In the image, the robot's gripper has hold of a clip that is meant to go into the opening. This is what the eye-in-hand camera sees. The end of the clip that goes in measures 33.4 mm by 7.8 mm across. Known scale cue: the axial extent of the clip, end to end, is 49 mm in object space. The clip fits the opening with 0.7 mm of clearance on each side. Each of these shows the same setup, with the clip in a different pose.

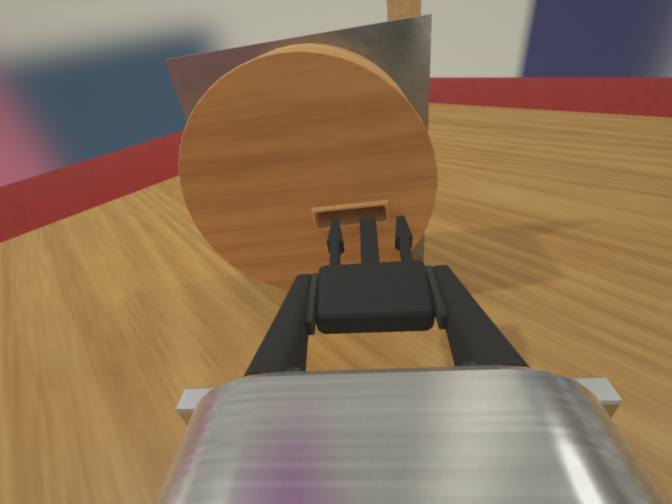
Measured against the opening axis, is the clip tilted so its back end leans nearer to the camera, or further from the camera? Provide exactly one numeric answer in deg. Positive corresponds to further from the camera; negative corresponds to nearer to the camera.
9
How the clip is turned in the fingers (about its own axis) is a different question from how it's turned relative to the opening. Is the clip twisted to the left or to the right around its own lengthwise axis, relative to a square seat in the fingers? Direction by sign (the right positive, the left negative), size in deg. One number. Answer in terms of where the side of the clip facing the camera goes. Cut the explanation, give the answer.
0
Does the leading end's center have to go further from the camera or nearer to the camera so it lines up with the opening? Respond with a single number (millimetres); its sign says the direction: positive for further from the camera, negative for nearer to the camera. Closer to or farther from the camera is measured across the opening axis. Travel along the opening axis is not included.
8.7
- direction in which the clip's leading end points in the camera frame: [0.04, -0.71, 0.70]

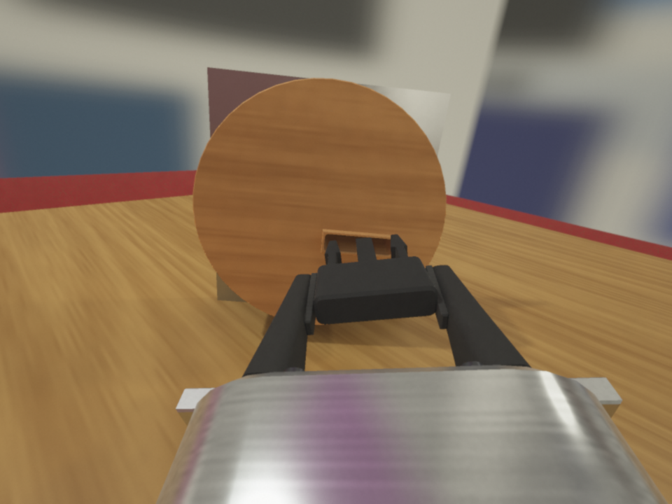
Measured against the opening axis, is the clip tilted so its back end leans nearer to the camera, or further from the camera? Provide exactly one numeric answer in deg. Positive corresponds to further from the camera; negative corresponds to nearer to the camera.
1
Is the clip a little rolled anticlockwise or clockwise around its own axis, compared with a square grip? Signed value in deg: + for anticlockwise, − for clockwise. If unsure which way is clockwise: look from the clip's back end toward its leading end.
0
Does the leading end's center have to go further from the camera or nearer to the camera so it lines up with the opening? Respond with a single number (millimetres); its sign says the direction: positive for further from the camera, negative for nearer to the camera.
7.1
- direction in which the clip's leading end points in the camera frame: [0.02, -0.41, 0.91]

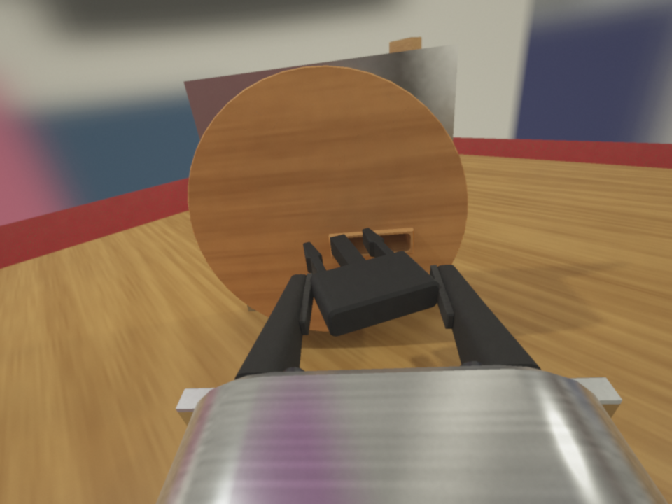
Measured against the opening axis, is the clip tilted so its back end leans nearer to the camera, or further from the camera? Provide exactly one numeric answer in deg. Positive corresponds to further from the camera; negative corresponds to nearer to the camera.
2
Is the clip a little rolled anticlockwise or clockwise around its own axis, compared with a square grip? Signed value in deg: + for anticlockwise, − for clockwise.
-1
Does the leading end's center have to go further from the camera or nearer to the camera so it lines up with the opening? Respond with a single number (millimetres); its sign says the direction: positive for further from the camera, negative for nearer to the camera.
4.0
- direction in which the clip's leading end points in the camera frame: [-0.29, -0.46, 0.84]

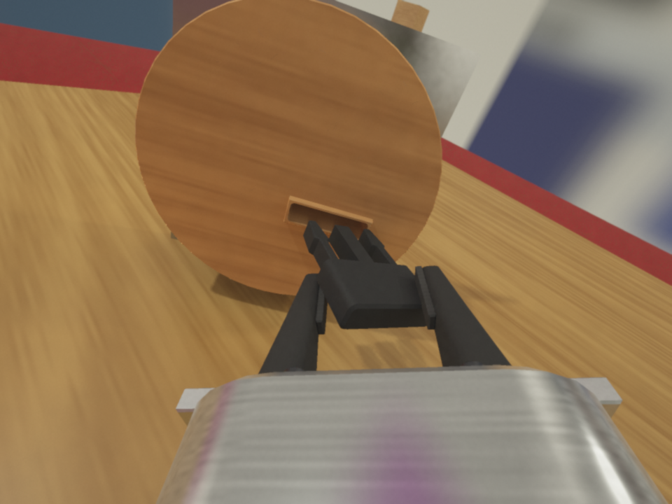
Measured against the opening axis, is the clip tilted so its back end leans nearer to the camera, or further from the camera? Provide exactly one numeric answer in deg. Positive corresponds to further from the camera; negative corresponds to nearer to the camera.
4
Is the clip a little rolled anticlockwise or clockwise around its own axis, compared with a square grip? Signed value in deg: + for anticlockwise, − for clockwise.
-31
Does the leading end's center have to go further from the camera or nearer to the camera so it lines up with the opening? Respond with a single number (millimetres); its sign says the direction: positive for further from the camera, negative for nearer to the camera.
-1.0
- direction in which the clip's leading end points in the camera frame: [-0.35, -0.61, 0.71]

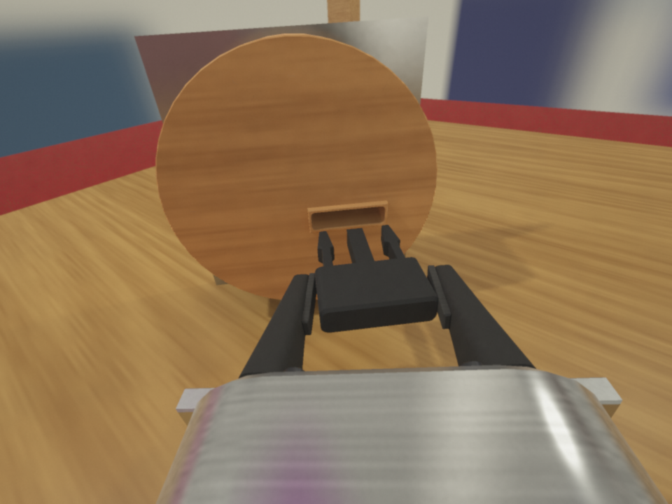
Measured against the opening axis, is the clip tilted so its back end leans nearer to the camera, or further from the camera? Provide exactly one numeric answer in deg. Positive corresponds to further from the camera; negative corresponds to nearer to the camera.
0
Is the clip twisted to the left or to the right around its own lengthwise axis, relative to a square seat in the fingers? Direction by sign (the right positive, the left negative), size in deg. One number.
4
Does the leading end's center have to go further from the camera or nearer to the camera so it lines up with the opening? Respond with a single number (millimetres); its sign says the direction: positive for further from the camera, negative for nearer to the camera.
-0.1
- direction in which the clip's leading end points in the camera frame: [-0.10, -0.57, 0.82]

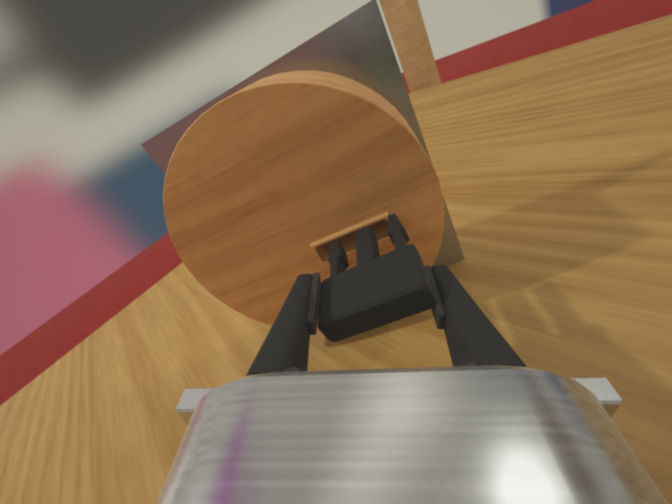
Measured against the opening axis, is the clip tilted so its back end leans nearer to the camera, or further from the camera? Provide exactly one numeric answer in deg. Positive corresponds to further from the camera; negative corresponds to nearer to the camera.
1
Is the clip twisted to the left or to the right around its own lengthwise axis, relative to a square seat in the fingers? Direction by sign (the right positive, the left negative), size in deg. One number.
-23
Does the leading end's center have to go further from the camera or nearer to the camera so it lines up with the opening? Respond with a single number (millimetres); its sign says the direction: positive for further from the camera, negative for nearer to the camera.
3.9
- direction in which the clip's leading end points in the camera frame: [0.04, -0.58, 0.82]

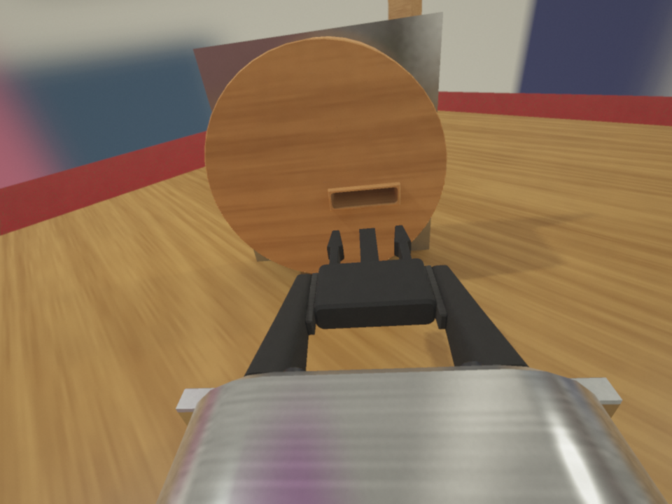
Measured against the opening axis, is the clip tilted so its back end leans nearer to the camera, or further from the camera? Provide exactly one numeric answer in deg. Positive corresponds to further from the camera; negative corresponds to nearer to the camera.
0
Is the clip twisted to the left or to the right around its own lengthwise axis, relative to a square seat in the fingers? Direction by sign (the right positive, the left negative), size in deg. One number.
0
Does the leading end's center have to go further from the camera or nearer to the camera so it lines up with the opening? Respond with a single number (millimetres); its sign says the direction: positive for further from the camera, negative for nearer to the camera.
0.0
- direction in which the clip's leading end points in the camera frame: [0.05, -0.57, 0.82]

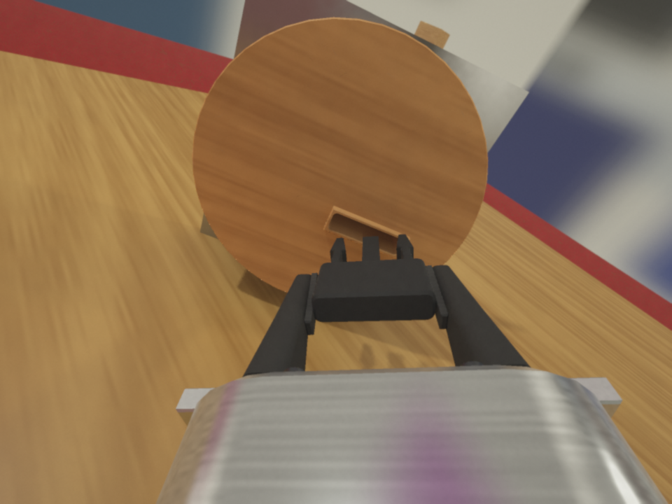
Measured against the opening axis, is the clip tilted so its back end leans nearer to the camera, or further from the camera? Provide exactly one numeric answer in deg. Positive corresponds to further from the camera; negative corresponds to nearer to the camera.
-8
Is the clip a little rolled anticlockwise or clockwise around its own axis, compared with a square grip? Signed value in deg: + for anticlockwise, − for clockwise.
0
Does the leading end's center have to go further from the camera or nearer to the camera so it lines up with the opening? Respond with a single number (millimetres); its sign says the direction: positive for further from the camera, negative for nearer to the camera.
-1.3
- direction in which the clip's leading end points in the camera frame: [0.10, -0.43, 0.89]
